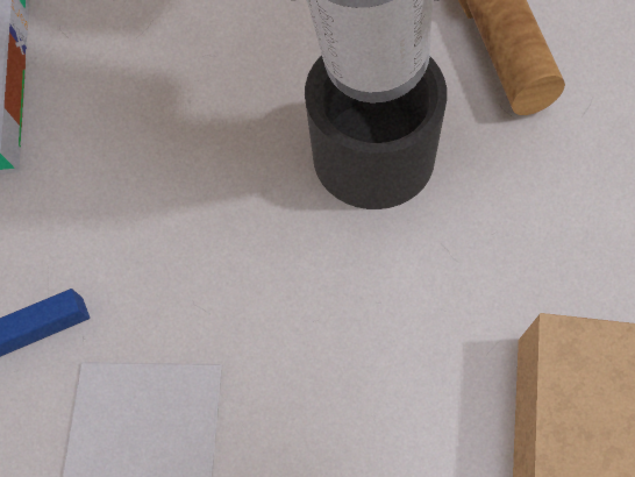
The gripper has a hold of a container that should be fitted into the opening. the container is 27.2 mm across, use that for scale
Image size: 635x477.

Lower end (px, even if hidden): (377, 56)
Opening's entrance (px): (376, 91)
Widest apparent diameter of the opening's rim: 110 px
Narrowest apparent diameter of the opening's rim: 90 px
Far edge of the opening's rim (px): (377, 47)
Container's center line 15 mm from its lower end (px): (372, 18)
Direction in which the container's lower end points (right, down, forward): [0.08, 0.11, 0.99]
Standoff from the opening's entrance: 12.1 mm
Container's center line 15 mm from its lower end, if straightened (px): (378, 7)
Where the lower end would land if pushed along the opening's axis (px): (376, 89)
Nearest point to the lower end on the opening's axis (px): (377, 58)
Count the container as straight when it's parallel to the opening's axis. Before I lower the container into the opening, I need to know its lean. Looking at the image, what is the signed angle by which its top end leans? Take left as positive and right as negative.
5°
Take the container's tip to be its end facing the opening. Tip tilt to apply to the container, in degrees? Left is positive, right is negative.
+5°
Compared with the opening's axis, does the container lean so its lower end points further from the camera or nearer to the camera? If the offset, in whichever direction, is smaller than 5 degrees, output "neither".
Further
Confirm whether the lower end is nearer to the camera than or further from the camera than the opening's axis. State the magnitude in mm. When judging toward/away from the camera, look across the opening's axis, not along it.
Further, 0.7 mm
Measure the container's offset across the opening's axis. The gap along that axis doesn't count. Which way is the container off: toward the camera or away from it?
Away from the camera, 0.7 mm.
